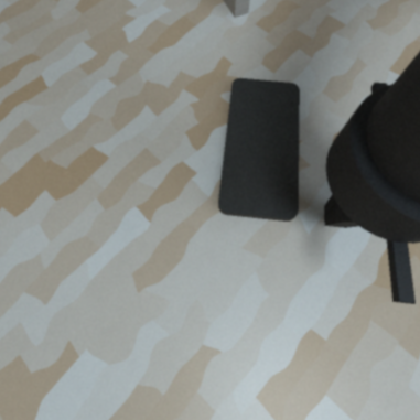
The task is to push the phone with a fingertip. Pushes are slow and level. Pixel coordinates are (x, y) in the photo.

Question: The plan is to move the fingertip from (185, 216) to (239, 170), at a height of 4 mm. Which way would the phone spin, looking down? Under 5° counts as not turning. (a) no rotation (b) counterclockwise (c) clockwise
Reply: b
